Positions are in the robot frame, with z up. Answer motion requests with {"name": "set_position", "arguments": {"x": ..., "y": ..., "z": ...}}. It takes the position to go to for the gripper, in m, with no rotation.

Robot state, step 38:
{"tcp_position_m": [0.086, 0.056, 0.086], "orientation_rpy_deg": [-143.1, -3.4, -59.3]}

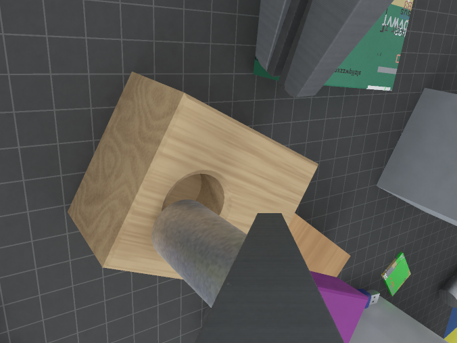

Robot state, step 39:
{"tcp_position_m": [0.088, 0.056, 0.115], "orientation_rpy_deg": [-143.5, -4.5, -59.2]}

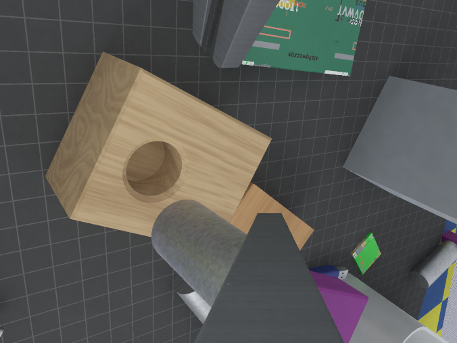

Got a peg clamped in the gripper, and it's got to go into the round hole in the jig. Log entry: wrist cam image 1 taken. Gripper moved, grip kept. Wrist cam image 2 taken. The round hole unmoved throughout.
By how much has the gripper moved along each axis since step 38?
[0.002, 0.000, 0.029]
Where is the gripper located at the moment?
[0.088, 0.056, 0.115]
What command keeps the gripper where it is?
{"name": "set_position", "arguments": {"x": 0.088, "y": 0.056, "z": 0.115}}
